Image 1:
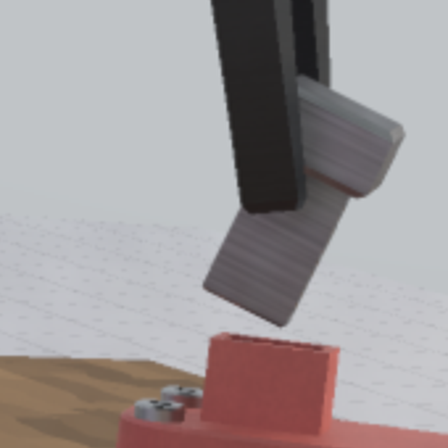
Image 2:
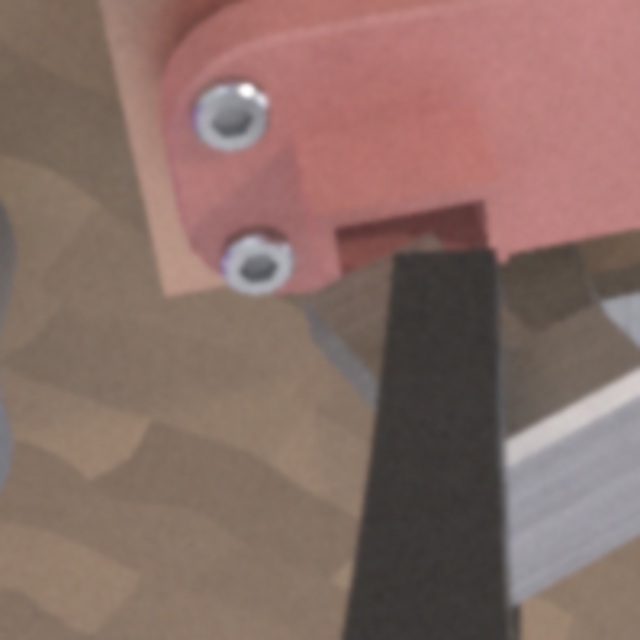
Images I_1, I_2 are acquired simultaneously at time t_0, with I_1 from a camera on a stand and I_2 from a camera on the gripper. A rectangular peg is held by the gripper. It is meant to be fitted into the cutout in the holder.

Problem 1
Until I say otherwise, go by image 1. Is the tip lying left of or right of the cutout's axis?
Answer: left
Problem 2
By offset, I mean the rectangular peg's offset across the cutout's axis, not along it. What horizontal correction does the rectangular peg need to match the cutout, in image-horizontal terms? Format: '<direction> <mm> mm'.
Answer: right 4.2 mm
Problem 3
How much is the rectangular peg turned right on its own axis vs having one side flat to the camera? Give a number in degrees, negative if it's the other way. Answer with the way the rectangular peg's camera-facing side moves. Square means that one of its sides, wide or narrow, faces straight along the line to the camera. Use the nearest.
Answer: -5
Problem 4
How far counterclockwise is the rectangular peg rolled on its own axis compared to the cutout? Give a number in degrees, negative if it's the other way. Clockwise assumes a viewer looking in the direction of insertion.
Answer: 3
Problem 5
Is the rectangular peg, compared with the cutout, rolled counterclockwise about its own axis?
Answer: yes
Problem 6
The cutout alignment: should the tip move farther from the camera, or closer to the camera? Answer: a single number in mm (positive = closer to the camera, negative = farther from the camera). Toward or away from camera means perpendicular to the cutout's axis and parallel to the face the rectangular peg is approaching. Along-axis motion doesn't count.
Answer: 0.5
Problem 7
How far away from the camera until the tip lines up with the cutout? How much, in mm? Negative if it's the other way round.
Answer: -0.5
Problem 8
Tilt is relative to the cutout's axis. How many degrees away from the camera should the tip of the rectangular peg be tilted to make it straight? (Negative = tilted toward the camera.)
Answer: -4°
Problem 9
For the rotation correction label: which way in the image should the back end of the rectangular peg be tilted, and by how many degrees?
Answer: Left, 19°
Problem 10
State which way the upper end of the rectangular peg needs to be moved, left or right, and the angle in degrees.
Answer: Left, 19 degrees
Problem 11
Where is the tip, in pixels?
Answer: [244, 307]
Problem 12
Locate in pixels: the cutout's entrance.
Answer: [275, 342]
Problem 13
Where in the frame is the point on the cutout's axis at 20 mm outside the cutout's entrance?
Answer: [295, 179]
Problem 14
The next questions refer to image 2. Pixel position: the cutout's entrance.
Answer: [412, 239]
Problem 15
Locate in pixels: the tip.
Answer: [368, 283]
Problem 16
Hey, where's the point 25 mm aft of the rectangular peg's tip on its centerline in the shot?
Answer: [551, 478]
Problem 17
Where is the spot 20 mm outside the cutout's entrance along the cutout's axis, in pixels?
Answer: [468, 412]
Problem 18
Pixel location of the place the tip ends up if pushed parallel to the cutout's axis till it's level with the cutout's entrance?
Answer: [359, 252]
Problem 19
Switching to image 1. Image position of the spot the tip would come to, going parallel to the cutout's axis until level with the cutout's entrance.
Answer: [240, 338]
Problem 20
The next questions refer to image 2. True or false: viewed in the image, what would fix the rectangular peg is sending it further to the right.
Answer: True
